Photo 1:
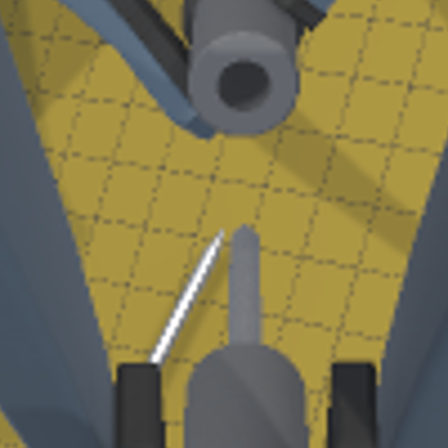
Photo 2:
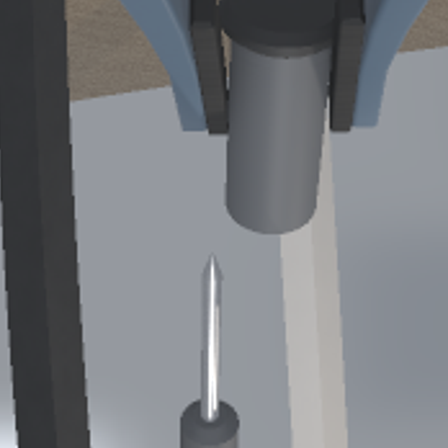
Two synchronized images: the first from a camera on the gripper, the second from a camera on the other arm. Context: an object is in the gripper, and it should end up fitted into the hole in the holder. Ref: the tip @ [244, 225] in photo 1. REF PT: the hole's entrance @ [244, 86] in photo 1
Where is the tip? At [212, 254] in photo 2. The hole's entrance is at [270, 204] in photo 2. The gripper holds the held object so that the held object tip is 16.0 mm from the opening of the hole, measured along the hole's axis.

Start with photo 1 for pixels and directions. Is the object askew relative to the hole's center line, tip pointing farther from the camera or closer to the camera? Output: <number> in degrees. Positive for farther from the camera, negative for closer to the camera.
0

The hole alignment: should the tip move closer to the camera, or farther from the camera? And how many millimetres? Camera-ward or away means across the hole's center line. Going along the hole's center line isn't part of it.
closer, 10 mm

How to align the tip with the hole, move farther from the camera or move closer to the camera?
closer
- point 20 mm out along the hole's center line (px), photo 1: [244, 144]
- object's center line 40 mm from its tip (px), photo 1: [245, 396]
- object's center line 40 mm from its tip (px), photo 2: [209, 421]
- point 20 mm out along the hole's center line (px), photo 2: [263, 308]
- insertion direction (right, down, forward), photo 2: [0.07, -0.69, -0.72]
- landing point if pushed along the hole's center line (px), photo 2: [214, 168]
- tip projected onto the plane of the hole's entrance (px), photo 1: [244, 174]

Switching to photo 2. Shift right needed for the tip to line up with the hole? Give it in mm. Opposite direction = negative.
+7
